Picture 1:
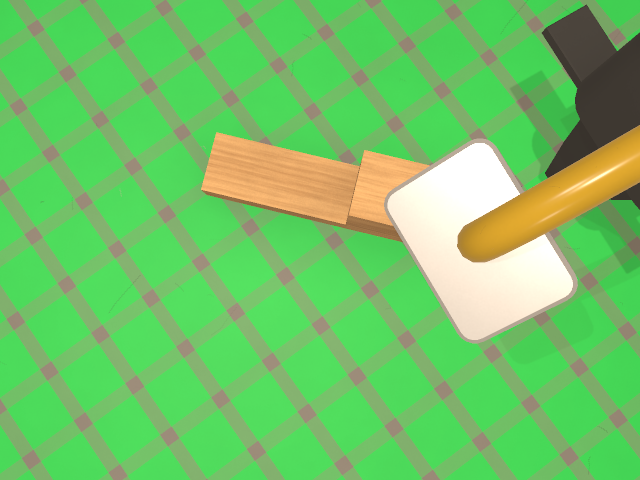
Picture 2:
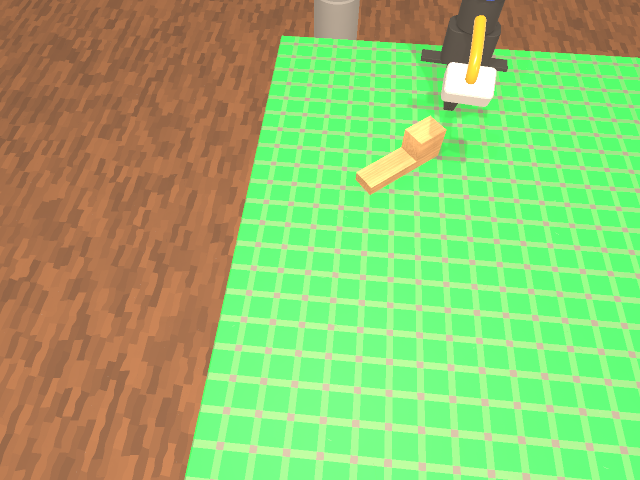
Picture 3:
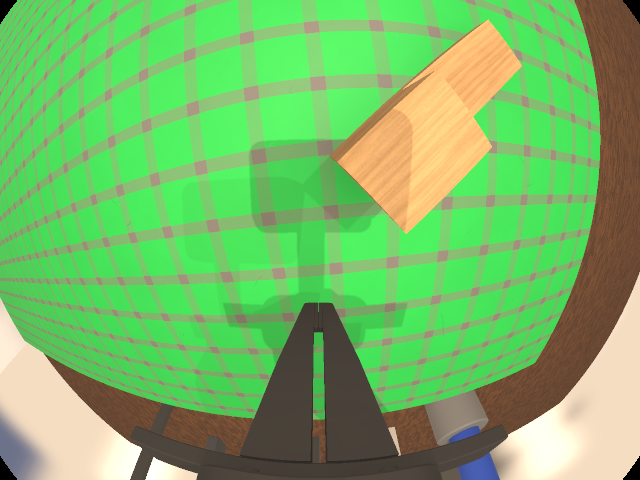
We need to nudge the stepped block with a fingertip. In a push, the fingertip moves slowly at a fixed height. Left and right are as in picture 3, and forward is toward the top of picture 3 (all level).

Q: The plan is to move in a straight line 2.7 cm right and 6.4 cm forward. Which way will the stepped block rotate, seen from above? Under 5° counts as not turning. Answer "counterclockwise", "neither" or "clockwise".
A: neither

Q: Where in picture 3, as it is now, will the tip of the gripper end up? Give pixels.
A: (377, 186)
